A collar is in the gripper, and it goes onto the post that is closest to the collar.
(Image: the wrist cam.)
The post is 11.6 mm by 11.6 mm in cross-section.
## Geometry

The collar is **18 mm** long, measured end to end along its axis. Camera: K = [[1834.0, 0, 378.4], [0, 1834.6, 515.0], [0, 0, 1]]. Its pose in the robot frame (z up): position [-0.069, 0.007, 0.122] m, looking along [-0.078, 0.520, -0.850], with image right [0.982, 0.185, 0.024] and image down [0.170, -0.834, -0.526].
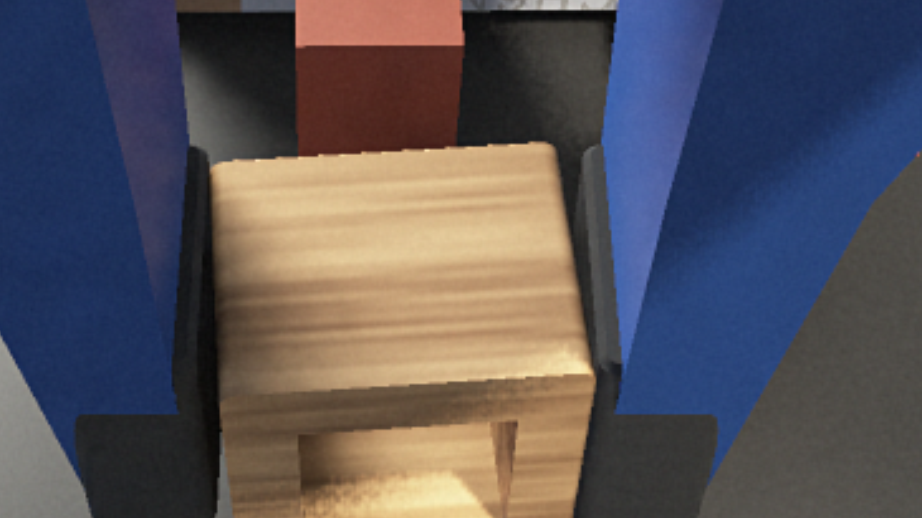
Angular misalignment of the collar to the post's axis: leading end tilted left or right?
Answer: left

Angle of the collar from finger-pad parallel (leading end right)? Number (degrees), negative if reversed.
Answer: -5

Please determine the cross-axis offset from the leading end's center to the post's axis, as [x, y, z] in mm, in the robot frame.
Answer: [0.0, 0.0, 2.0]

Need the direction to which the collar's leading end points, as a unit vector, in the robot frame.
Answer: [-0.26, 0.96, 0.00]

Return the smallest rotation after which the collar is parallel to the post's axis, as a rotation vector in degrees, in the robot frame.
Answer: [0, 0, -3]

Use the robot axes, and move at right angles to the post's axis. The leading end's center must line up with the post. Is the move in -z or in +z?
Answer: +z

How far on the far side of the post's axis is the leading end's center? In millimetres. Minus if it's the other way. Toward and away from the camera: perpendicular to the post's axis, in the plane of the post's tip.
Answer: 2.0

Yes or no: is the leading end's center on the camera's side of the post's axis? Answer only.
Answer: no

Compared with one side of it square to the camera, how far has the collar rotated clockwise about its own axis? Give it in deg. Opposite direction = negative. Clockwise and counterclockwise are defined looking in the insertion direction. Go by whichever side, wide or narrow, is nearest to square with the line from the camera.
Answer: 4

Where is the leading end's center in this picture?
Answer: [383, 261]

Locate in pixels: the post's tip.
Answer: [378, 105]

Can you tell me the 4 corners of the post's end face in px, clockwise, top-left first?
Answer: [295, 46], [463, 45], [454, 161], [298, 162]

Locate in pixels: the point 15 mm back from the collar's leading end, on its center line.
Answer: [402, 442]

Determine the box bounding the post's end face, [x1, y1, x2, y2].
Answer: [295, 45, 463, 162]

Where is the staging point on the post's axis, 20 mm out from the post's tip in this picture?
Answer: [388, 329]

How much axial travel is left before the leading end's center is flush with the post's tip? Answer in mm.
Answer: 12.6 mm

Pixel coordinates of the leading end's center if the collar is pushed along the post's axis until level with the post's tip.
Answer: [377, 125]
